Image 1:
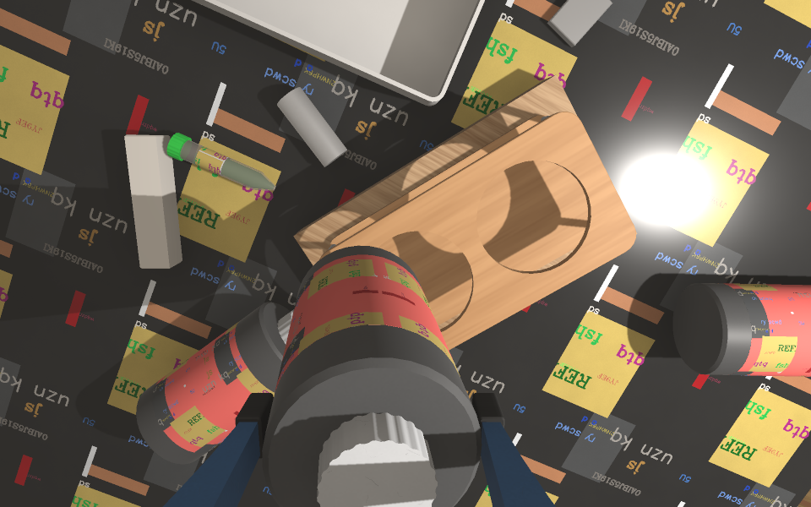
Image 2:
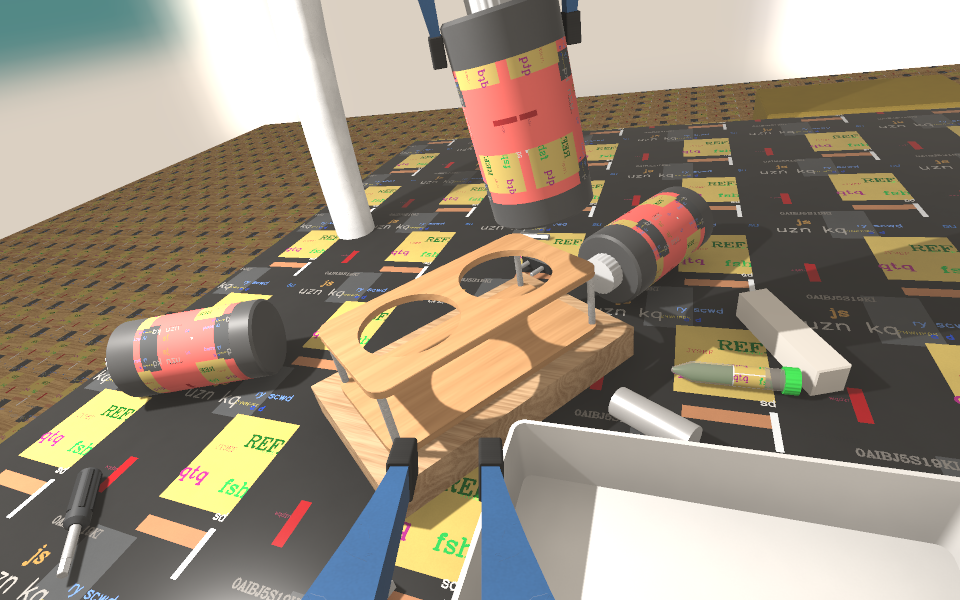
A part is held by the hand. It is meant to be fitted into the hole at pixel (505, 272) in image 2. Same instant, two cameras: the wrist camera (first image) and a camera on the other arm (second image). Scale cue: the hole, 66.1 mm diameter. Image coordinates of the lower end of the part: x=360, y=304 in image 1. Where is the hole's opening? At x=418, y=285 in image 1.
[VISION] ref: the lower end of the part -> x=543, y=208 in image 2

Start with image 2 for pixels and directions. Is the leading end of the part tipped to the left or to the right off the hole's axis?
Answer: right

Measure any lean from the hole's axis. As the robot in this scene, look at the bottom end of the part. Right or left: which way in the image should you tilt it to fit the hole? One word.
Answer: left

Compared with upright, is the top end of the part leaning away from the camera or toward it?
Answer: away

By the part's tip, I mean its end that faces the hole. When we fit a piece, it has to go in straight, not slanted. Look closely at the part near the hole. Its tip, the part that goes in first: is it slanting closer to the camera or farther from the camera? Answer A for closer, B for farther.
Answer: A

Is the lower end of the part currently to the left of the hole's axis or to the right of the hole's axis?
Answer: right

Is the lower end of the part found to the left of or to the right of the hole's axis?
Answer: right
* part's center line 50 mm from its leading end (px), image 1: x=365, y=351
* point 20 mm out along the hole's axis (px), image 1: x=418, y=296
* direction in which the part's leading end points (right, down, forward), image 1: [-0.12, -0.29, 0.95]
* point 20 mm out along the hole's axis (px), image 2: x=501, y=247
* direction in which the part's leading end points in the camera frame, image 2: [0.28, 0.83, 0.48]
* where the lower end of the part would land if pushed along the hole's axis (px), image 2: x=548, y=266
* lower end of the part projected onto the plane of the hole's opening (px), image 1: x=367, y=280

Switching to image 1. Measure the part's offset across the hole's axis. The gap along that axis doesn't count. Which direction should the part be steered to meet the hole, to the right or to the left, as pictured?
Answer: It should be steered to the right.
